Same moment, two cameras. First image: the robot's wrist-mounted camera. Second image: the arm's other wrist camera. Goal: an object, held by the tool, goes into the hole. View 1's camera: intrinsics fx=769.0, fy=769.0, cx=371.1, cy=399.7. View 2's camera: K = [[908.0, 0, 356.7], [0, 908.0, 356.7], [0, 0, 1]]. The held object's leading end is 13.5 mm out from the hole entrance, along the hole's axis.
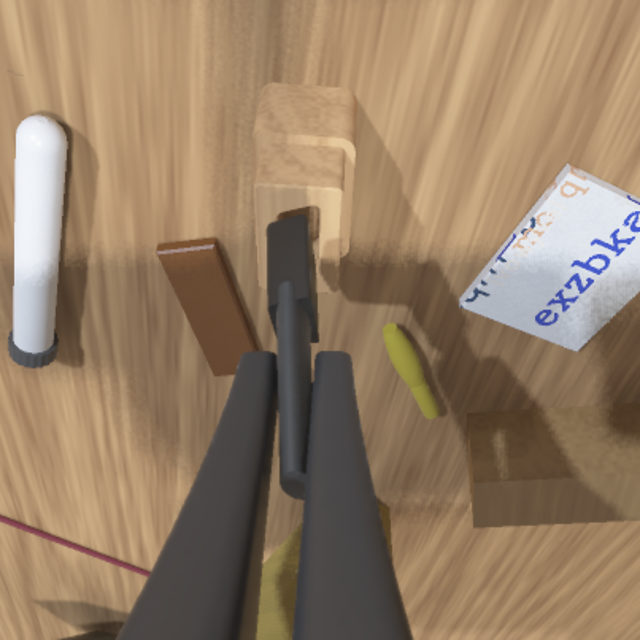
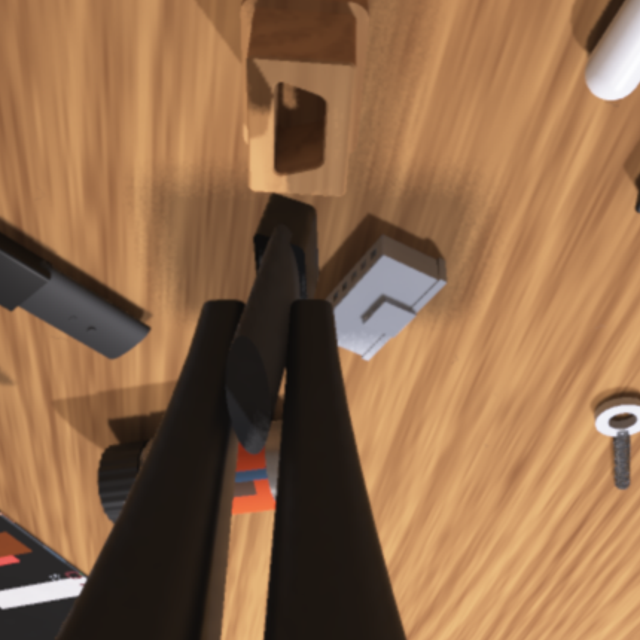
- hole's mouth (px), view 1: (298, 242)
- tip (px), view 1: (291, 241)
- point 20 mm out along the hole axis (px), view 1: (291, 313)
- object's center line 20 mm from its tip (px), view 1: (294, 344)
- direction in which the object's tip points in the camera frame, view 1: [-0.06, -0.93, 0.36]
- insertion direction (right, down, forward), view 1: [0.01, -0.77, 0.64]
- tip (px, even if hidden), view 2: (295, 240)
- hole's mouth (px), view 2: (299, 132)
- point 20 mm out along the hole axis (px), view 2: (292, 215)
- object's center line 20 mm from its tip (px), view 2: (277, 300)
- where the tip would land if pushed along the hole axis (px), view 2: (299, 186)
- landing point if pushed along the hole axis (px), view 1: (296, 195)
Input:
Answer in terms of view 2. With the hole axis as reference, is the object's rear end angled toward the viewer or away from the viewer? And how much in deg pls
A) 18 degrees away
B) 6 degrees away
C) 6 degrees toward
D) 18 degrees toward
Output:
D
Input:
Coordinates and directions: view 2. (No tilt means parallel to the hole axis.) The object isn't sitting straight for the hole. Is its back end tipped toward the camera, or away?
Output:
Toward
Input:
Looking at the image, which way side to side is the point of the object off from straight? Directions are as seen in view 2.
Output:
Right
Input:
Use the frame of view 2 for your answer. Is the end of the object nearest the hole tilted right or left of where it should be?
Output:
right
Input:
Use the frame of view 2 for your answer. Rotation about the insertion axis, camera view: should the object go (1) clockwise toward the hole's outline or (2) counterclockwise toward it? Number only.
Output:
1
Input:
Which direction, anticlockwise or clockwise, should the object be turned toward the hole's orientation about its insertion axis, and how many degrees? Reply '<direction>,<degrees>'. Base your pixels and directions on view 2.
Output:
clockwise,6
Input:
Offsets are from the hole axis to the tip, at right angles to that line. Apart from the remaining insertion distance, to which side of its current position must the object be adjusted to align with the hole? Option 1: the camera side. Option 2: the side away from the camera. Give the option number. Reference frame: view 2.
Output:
1
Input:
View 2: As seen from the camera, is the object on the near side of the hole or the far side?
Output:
far
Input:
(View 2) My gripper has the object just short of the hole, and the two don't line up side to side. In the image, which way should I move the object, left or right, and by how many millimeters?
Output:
Left, 1 mm
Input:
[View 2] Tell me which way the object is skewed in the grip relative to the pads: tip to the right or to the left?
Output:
right
